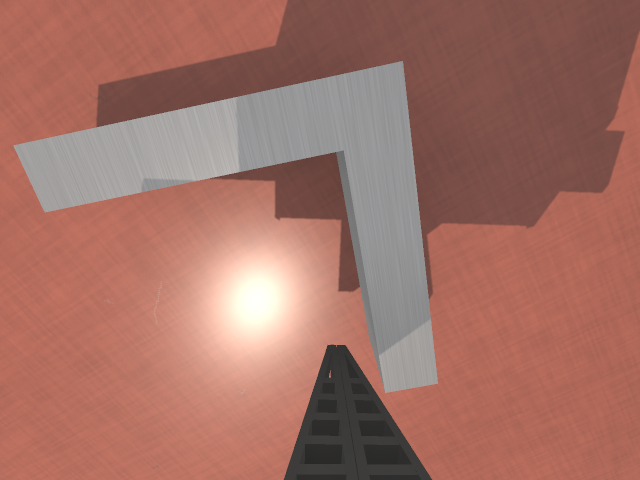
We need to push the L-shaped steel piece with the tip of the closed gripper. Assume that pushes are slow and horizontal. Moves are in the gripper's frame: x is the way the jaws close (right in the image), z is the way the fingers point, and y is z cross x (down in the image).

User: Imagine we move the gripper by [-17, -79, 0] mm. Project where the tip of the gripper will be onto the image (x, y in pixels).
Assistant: [287, 88]

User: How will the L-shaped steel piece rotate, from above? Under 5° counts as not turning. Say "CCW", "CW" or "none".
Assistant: none
